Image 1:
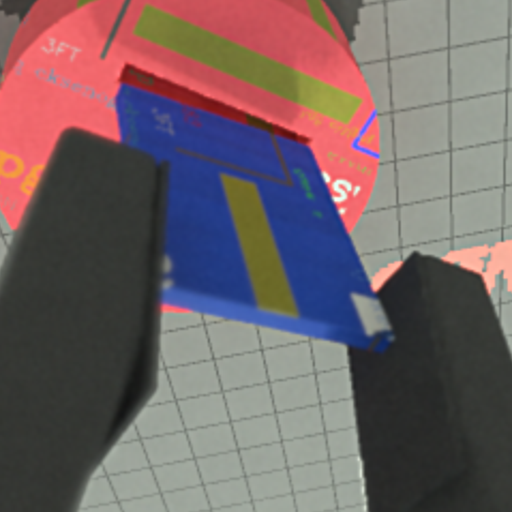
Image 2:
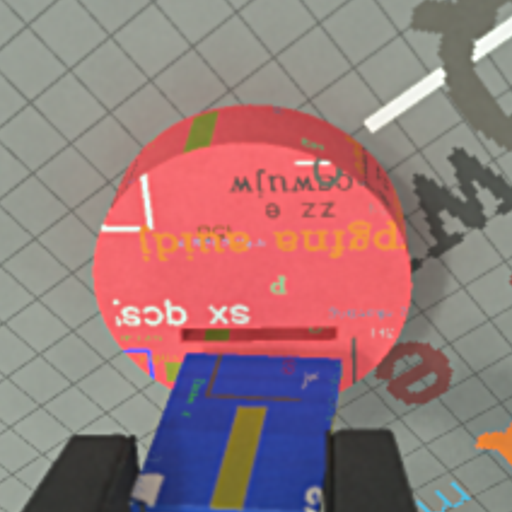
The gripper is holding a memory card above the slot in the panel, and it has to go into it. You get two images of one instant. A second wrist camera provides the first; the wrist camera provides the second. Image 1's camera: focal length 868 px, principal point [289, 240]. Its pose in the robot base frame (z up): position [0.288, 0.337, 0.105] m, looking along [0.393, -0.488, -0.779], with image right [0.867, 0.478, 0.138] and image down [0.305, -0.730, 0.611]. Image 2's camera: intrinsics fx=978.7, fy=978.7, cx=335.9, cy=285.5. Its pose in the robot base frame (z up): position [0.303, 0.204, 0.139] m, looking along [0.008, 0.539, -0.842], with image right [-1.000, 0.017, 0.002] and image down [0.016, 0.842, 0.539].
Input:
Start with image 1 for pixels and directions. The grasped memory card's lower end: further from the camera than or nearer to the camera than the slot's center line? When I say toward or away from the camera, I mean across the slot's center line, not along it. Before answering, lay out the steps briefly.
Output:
Image 1: leading end at [217, 123], slot at [217, 111]
Image 2: leading end at [263, 360], slot at [259, 335]
Let g be the gap along the axis, d the offset away from image 1's camera, and s the offset to the right in image 1
s ≈ -0.2 mm
In image 1 it looks 1.2 mm out along the axis: 0.49 g + 0.87 d = 1.2
In image 2 it looks 3.7 mm out along the axis: 0.58 g - 0.61 d + 0.54 s = 3.7
Solving: g = 5.0 mm, d = -1.5 mm
Answer: Nearer
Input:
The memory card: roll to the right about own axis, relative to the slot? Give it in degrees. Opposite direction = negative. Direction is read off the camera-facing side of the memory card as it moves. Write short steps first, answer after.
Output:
Across its leading end, its midline runs from [117, 89] to [306, 153]
Matched to the slot, that would run from [117, 88] to [306, 153]
So it's rolled about 0°
Answer: 0
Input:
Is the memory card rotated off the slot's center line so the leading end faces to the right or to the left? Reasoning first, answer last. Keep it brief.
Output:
Leading end at [217, 123]
30 mm back along its center line: [273, 305]
If it were straight, that would be at [242, 298]
The difference has a component of 29.3 px to the right
At about 11.45 px/mm, that's 29.3 / 11.45 = 2.6 mm
Its tail end leans asin(2.6 / 30) = 5° that way, so its leading end points to the left
Answer: Left
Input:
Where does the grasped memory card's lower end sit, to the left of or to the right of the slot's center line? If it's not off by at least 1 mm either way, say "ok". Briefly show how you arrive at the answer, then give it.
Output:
Leading end at [217, 123], slot at [217, 111]
Gap along the axis ≈ 5.0 mm
Pushed straight in, it lands at [214, 101]
Its miss has a component of 2.1 px to the left
Scale that way ≈ 8.44 px/mm
Offset = 2.1 / 8.44 = 0.2 mm
Answer: ok
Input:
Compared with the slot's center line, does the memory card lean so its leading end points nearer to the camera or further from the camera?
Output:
Nearer
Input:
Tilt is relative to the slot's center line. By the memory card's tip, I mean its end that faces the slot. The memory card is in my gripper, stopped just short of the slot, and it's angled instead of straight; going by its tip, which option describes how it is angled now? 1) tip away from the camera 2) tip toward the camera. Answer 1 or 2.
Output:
2
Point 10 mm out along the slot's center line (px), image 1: [224, 156]
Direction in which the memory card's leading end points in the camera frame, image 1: [-0.23, -0.64, 0.74]
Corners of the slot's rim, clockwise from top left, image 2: [180, 330], [337, 327], [337, 340], [181, 343]
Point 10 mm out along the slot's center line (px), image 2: [254, 374]
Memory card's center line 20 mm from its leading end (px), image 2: [240, 449]
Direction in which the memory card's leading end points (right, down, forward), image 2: [0.10, -0.54, 0.84]
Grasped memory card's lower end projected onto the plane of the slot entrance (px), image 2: [265, 340]
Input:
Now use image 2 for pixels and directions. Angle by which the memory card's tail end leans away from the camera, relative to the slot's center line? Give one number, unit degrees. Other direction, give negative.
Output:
1
